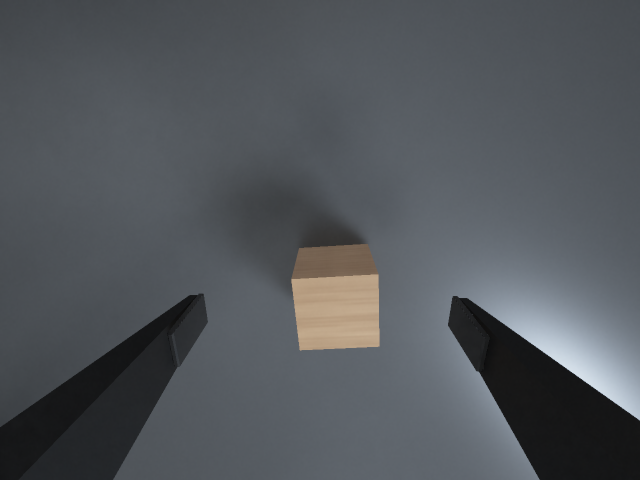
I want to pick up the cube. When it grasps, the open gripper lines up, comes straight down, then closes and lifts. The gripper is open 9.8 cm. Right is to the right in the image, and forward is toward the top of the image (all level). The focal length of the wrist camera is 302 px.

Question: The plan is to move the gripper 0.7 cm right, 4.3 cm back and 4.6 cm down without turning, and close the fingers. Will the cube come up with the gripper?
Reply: No

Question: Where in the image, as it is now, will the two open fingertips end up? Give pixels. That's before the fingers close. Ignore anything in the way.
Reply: [255, 328] and [421, 331]

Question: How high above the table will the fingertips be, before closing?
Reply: 1.1 cm

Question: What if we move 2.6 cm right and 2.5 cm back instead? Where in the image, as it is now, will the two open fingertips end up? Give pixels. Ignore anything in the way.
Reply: [272, 358] and [501, 362]
